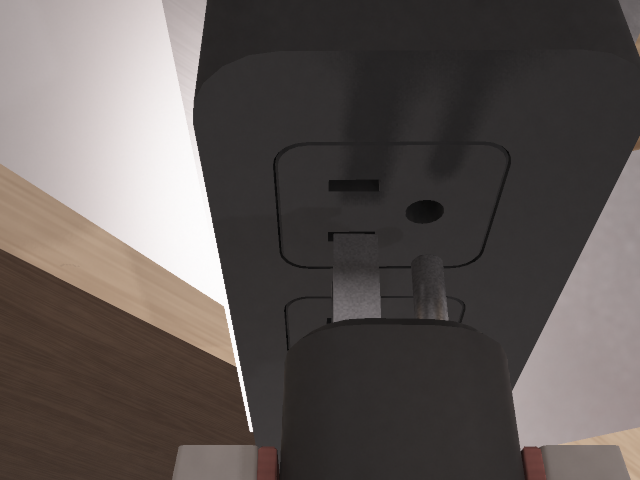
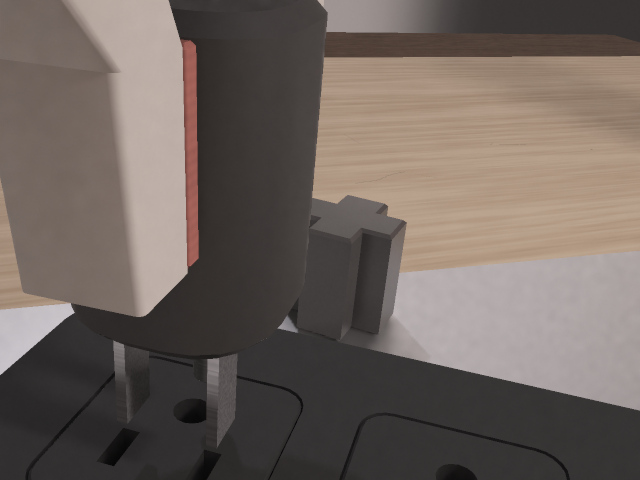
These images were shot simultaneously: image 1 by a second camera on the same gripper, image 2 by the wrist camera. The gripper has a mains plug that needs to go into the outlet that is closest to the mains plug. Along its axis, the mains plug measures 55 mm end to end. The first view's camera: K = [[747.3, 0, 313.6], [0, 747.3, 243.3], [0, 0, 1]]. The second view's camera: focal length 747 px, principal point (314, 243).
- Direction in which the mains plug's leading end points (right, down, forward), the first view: [0.02, -0.82, 0.58]
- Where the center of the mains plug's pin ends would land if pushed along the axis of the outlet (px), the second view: (192, 439)
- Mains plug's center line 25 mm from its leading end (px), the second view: (194, 240)
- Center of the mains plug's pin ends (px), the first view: (387, 260)
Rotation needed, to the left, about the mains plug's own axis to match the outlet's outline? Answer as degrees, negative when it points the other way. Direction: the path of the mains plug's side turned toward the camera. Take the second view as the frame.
0
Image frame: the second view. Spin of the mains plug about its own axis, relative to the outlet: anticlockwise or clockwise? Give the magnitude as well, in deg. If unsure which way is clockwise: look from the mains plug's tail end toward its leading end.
0°
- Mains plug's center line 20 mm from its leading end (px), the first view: (393, 383)
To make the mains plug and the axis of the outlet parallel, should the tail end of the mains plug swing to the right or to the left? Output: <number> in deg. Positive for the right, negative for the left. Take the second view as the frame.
0
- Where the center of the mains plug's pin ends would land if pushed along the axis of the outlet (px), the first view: (384, 222)
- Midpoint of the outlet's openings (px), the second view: (175, 434)
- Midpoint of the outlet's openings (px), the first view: (386, 212)
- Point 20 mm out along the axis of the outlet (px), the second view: (176, 317)
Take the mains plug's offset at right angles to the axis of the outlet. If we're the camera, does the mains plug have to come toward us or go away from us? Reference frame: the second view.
away from us
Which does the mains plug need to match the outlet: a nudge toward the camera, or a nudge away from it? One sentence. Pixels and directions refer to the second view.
It needs a nudge away from the camera.
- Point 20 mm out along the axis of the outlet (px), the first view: (394, 327)
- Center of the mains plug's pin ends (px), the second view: (192, 399)
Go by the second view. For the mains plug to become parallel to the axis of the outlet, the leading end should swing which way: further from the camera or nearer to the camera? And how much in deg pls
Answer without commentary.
Nearer, 1°
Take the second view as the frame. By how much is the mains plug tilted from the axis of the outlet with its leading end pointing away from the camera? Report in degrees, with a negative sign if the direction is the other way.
+1
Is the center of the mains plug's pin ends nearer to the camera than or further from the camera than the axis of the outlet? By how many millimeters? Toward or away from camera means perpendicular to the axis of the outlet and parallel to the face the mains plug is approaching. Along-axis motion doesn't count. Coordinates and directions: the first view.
Further, 2.5 mm
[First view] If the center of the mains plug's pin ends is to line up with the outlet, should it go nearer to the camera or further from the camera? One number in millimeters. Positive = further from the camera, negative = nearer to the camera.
-2.5
